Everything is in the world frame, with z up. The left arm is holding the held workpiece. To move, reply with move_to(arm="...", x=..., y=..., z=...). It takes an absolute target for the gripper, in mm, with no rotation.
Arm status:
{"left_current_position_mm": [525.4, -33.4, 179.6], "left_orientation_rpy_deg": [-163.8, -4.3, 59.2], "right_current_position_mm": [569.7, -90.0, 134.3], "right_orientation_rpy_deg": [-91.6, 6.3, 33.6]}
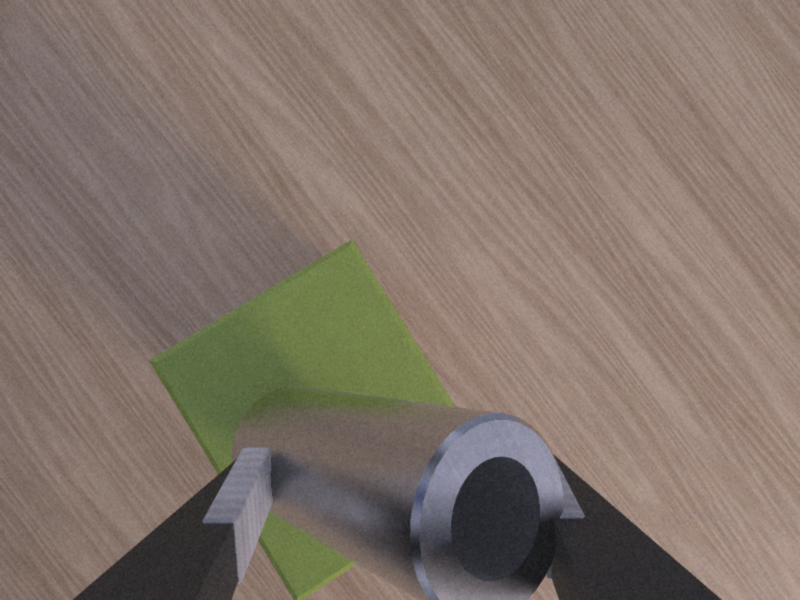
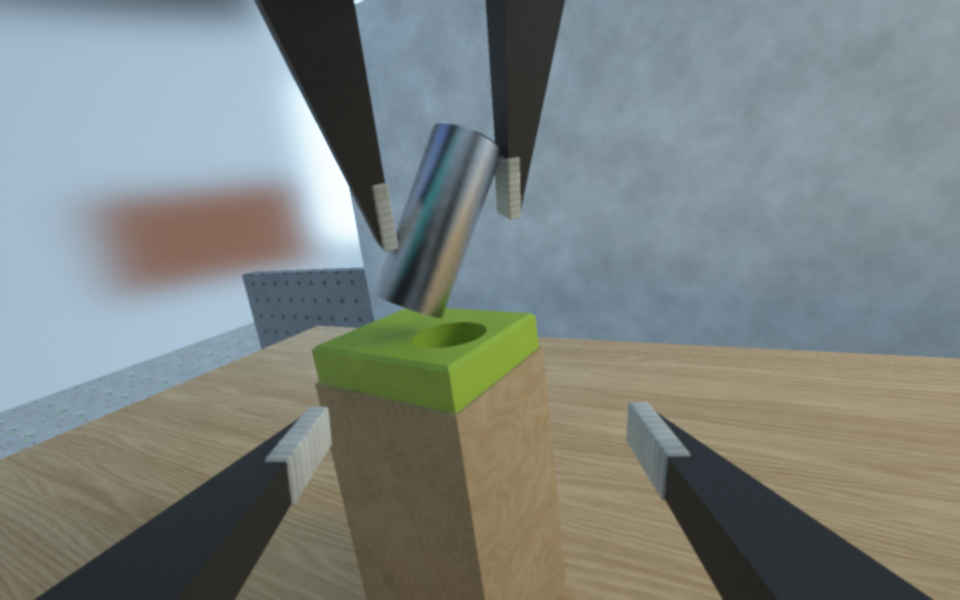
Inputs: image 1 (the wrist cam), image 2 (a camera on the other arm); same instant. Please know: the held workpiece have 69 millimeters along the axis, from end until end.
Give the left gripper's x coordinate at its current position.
525.4
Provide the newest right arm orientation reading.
[-91.6, 6.3, 33.6]
